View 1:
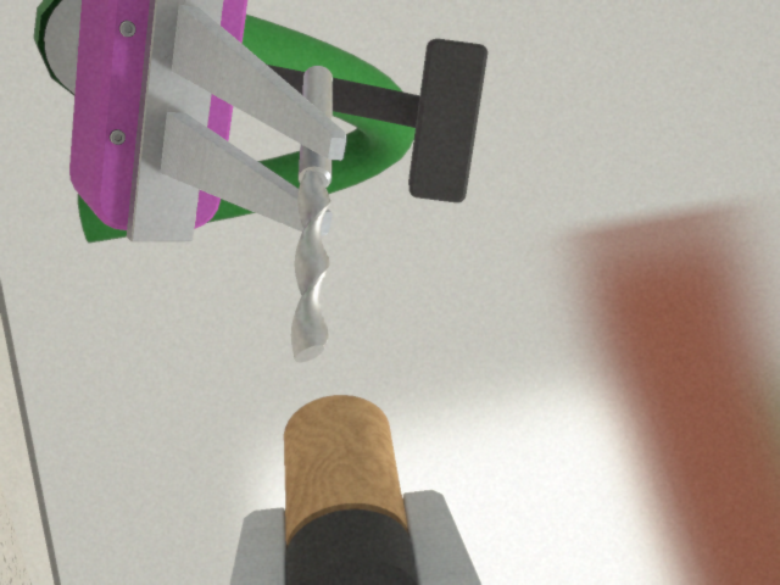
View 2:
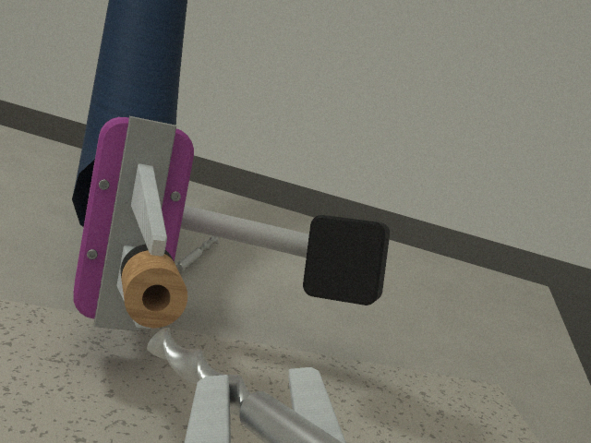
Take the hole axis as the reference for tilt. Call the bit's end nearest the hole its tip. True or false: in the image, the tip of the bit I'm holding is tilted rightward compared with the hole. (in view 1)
False
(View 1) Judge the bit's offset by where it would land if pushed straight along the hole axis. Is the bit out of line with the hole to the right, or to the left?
left
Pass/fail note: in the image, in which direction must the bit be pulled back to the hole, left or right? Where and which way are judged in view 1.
Right
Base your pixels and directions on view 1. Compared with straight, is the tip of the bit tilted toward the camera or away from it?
The tip is tilted 16° away from the camera.
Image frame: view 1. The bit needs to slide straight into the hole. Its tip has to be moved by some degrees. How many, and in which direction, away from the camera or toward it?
16 degrees, toward the camera.
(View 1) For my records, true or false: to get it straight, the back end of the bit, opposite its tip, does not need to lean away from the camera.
False
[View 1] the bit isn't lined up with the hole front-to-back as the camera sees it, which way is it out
back, away from the camera
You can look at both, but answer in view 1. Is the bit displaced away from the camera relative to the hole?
Yes
